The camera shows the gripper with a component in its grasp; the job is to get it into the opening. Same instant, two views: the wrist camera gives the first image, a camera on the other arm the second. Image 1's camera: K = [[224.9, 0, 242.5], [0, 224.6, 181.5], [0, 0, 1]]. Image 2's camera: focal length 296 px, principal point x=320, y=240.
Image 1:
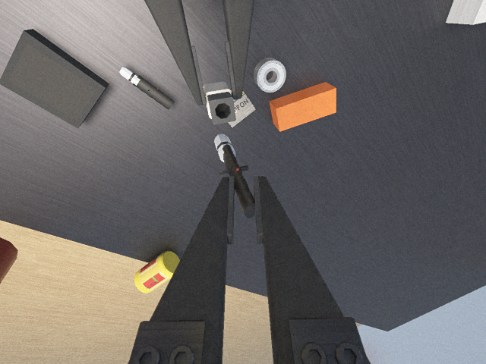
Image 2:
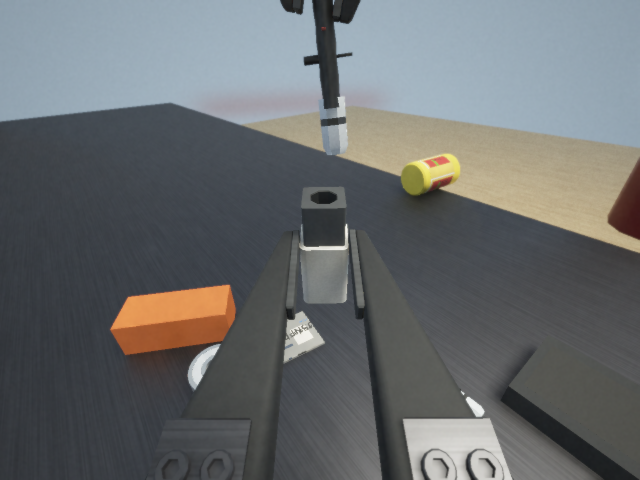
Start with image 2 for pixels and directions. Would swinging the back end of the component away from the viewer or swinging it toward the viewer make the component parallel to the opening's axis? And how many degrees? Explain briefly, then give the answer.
If it were straight, the component would be seen about 69° from end-on
It's seen about 82° from end-on
Its back end leans 82 - 69 = 13° away from the viewer, so its leading end points toward the viewer
=> 13° toward

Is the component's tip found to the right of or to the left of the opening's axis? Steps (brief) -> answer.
Leading end at x=336, y=153, opening at x=323, y=197
Gap along the axis ≈ 10.2 mm
Pushed straight in, it lands at x=335, y=180
Its miss has a component of 12.3 px to the right
Scale that way ≈ 2.81 px/mm
Offset = 12.3 / 2.81 = 4.4 mm
=> Right

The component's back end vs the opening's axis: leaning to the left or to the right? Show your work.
Leading end at x=336, y=153
30 mm back along its center line: x=327, y=54
If it were straight, that would be at x=337, y=53
The difference has a component of 10.3 px to the left
At about 3.33 px/mm, that's 10.3 / 3.33 = 3.1 mm
Its back end leans asin(3.1 / 30) = 6° that way, so its leading end points to the right
=> Left

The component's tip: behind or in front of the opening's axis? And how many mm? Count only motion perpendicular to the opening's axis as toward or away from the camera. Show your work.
Image 2: leading end at x=336, y=153, opening at x=323, y=197
Image 1: leading end at x=220, y=138, opening at x=222, y=111
Let g be the gap along the axis, d the offset away from image 2's camera, and s the offset to the right in image 2
s ≈ 4.4 mm
In image 2 it looks 15.1 mm out along the axis: 0.87 g + 0.49 d - 0.01 s = 15.1
In image 1 it looks 13.8 mm out along the axis: 0.29 g + 0.93 d - 0.24 s = 13.8
Solving: g = 10.2 mm, d = 12.8 mm
=> 12.8 mm behind
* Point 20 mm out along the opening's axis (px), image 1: x=227, y=121
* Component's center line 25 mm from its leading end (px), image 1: x=231, y=165
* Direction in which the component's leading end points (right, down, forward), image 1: [-0.30, -0.69, 0.65]
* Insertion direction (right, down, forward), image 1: [-0.19, -0.54, 0.82]
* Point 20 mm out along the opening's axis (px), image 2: x=322, y=138
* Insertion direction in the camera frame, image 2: [0.02, 0.79, 0.61]
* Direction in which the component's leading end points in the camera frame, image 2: [0.12, 0.91, 0.40]
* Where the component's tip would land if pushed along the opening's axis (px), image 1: x=218, y=132

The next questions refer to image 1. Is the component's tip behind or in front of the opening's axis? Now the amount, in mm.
11.8 mm behind

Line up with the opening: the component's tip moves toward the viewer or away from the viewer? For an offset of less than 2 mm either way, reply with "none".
Toward
